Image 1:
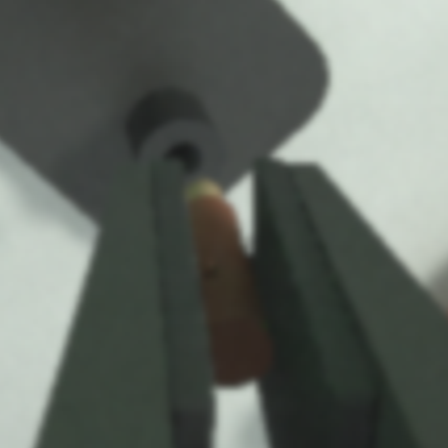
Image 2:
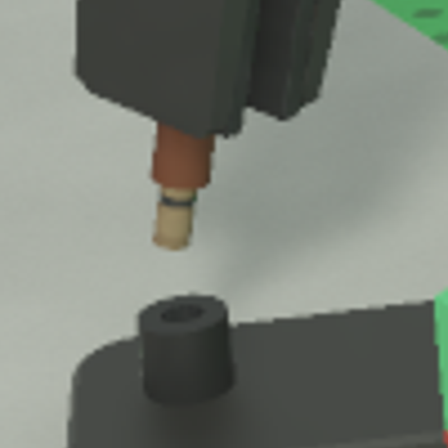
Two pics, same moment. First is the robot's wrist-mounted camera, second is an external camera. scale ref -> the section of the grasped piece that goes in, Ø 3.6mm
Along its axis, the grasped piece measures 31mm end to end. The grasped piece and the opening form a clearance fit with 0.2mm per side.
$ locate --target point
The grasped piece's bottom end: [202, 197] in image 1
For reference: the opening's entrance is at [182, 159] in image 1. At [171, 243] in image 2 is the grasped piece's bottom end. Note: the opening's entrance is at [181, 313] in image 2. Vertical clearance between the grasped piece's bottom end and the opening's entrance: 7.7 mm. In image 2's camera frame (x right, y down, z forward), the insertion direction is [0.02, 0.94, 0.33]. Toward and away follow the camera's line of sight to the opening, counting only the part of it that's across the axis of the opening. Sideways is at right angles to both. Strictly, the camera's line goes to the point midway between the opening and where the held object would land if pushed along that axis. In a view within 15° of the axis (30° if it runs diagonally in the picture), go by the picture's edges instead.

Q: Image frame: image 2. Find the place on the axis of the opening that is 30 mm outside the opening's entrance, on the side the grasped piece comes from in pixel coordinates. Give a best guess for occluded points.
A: [147, 29]

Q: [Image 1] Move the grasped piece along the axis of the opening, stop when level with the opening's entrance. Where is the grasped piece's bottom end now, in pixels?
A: [185, 160]

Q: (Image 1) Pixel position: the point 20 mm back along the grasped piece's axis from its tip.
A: [218, 287]

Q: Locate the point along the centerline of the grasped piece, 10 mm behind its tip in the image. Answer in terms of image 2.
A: [184, 148]

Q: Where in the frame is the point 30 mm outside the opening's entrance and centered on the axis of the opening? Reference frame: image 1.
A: [263, 336]

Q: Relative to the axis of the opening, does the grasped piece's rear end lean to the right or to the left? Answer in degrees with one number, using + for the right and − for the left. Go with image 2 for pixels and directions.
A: 13

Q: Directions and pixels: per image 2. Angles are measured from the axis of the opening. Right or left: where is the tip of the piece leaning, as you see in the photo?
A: left

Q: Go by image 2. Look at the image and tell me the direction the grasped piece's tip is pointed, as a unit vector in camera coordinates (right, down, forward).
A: [-0.19, 0.95, 0.26]

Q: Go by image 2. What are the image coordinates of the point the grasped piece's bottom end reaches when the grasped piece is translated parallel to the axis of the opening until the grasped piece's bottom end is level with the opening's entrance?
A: [179, 314]
